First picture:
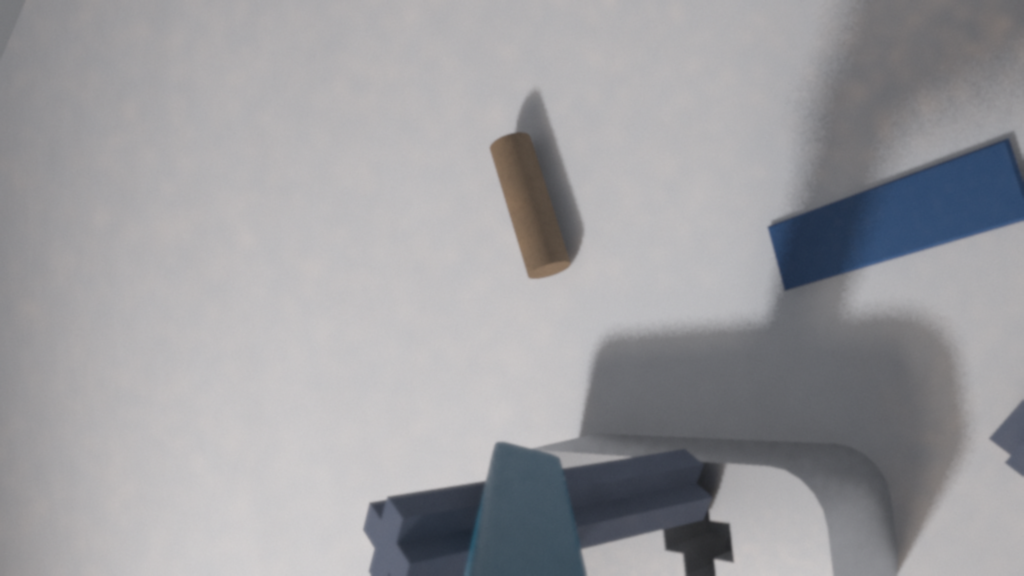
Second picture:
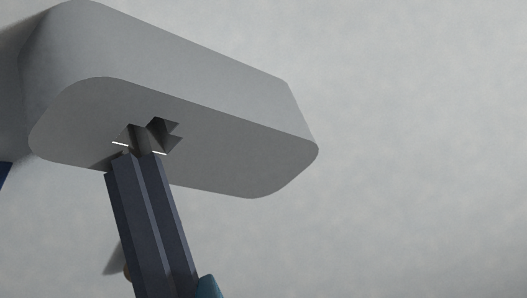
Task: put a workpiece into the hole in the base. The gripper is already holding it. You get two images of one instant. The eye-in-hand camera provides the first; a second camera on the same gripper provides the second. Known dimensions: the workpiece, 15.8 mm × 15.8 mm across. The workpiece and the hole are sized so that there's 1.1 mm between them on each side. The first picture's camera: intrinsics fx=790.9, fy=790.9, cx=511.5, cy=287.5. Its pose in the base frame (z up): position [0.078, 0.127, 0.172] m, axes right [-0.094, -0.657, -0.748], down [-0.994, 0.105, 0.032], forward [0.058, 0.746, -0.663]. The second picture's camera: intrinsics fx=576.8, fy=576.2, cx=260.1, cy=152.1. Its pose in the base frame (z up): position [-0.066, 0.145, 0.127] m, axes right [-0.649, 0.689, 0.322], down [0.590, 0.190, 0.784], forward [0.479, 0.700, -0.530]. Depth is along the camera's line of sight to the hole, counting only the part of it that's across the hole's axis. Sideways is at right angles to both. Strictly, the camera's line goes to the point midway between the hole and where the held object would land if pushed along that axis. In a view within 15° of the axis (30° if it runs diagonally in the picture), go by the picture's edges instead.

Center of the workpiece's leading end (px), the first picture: (682, 486)
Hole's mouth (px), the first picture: (696, 537)
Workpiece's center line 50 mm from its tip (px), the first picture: (498, 523)
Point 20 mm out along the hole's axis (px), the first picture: (637, 560)
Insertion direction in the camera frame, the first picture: [0.75, -0.03, 0.66]
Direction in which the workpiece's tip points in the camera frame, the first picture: [0.80, 0.01, 0.59]
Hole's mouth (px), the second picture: (148, 140)
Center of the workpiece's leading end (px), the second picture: (132, 166)
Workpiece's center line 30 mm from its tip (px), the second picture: (160, 261)
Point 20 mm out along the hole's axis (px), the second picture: (165, 199)
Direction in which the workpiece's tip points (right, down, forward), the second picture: [-0.34, -0.83, 0.44]
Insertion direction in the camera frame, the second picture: [-0.32, -0.78, 0.53]
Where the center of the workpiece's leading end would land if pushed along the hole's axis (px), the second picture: (131, 164)
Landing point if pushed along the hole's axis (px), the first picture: (684, 485)
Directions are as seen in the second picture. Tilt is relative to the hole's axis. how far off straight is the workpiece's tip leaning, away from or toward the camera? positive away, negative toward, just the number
-5.6°
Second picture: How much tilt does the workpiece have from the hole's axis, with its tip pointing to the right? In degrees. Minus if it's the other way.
-1.5
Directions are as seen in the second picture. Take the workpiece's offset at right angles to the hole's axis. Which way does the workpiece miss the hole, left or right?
left
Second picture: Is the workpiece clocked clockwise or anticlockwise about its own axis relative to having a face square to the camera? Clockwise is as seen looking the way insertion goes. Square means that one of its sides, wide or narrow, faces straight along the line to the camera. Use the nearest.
Anticlockwise
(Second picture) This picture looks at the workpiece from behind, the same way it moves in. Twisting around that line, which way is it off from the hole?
Clockwise.
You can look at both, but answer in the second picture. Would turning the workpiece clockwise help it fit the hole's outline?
No.
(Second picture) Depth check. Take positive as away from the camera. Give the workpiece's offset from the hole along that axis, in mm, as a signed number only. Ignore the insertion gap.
+9.3
